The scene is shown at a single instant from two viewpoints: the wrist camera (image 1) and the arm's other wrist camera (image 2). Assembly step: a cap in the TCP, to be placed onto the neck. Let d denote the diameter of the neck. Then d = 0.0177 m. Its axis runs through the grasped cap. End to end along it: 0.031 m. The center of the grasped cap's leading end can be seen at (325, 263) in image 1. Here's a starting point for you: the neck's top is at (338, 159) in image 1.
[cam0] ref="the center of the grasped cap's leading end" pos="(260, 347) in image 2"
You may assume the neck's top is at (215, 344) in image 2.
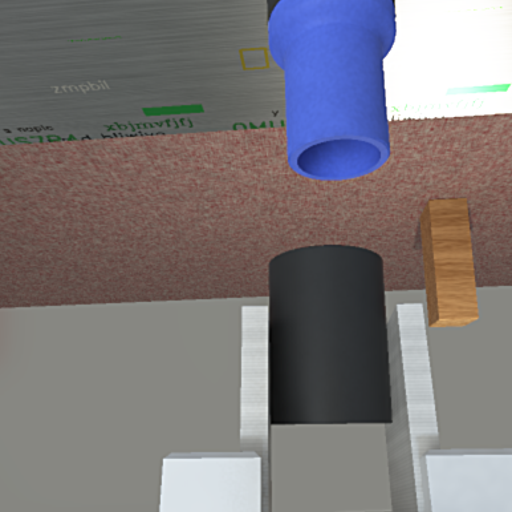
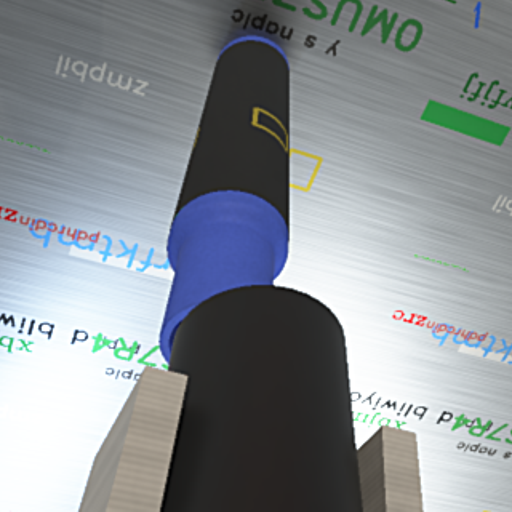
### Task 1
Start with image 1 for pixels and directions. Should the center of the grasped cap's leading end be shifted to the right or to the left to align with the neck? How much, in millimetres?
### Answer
3.4 mm right
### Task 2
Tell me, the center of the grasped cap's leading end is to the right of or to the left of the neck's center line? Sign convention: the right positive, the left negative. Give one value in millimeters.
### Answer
-3.4
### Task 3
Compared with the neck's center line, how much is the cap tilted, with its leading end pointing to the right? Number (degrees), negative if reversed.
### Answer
+1
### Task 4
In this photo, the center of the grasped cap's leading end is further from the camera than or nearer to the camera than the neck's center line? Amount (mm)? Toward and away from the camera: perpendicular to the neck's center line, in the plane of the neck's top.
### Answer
15.5 mm further
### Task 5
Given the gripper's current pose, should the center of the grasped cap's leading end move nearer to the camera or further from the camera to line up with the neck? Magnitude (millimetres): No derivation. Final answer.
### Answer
15.5 mm nearer
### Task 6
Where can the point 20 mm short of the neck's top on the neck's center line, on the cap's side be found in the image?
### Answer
(344, 271)
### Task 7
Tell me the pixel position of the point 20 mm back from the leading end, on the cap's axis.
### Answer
(328, 364)
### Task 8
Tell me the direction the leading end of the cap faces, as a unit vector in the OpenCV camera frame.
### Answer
[-0.01, -0.98, 0.22]
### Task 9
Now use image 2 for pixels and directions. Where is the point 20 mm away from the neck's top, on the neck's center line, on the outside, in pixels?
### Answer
(199, 464)
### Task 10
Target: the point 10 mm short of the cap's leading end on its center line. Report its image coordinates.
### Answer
(257, 417)
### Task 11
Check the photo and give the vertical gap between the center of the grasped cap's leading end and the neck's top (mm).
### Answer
14.1
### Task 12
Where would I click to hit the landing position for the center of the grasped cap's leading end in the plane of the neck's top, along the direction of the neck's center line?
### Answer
(264, 274)
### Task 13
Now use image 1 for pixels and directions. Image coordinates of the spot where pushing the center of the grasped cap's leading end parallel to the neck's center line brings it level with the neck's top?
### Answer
(322, 195)
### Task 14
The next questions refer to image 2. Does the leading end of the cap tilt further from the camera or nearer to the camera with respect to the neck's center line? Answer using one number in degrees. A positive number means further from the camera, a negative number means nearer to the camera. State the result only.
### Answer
-2
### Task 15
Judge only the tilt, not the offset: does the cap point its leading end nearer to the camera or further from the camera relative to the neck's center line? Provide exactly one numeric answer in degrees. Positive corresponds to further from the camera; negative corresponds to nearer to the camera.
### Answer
-2
